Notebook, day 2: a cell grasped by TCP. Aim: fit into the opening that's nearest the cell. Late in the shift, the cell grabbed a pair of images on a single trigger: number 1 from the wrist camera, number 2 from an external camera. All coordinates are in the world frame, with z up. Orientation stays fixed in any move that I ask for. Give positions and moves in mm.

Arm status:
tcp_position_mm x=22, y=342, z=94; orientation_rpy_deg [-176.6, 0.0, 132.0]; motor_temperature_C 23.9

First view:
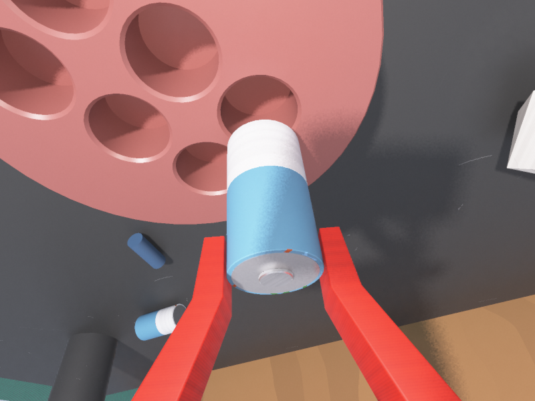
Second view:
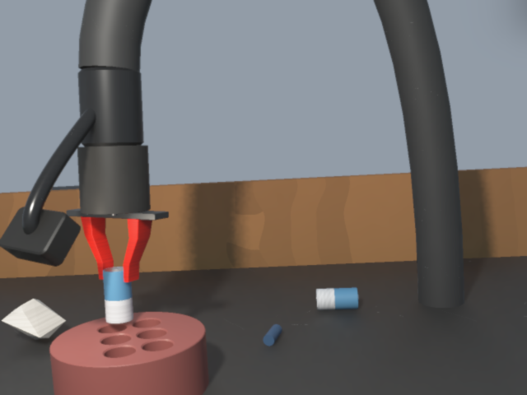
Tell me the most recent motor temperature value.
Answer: 23.9 C
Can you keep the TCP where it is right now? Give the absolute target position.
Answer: x=22, y=342, z=94
